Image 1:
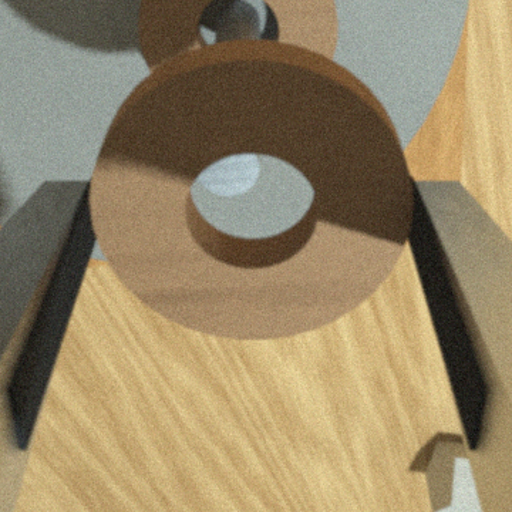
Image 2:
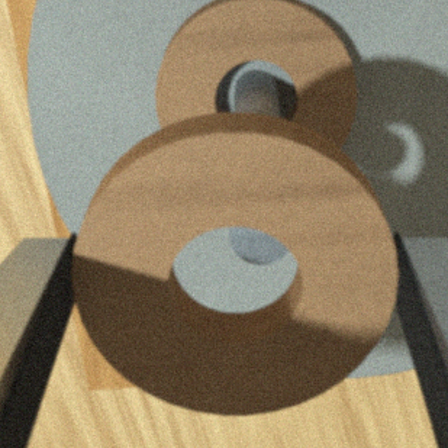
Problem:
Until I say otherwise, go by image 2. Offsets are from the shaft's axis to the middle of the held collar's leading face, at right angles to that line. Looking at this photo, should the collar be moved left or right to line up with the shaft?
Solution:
It should be moved right.
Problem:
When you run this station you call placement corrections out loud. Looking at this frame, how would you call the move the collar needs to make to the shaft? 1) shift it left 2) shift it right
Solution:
2
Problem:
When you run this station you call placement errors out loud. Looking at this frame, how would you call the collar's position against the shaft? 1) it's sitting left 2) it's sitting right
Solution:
1
